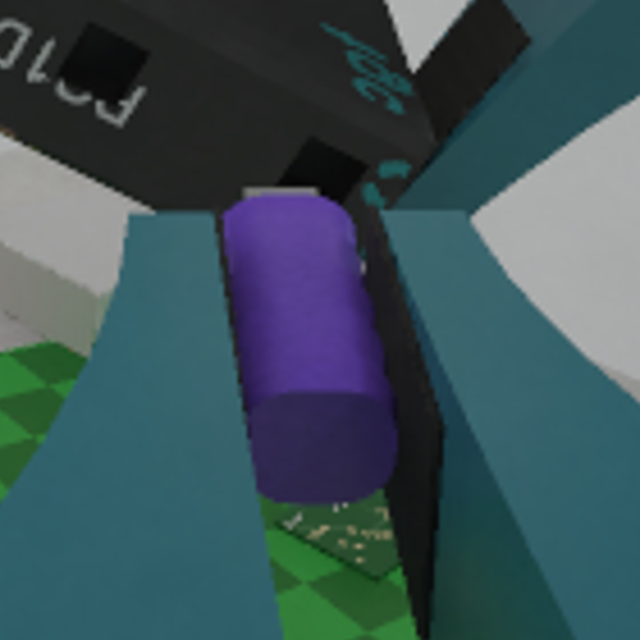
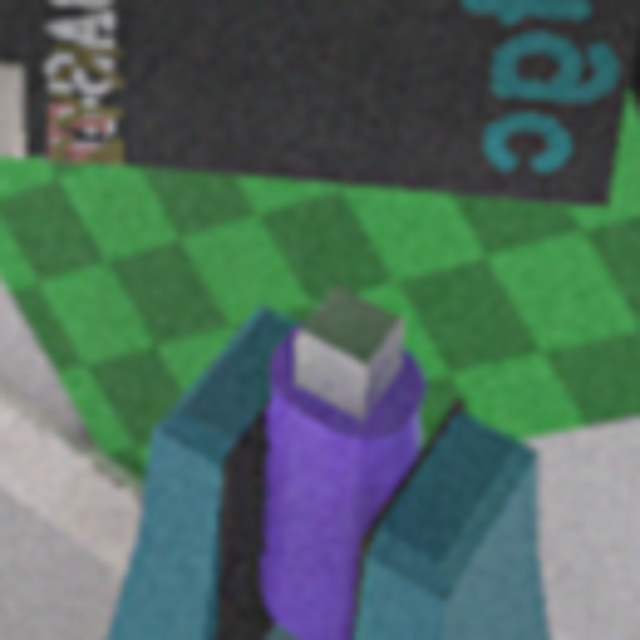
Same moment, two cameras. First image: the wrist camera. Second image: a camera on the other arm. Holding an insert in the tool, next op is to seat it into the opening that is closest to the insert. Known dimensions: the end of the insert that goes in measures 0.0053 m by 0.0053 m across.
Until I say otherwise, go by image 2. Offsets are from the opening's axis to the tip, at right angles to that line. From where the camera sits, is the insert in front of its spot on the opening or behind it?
in front
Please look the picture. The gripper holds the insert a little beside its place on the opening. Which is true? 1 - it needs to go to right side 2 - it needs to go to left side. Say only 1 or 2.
1
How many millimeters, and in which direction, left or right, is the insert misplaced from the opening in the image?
6.6 mm, left
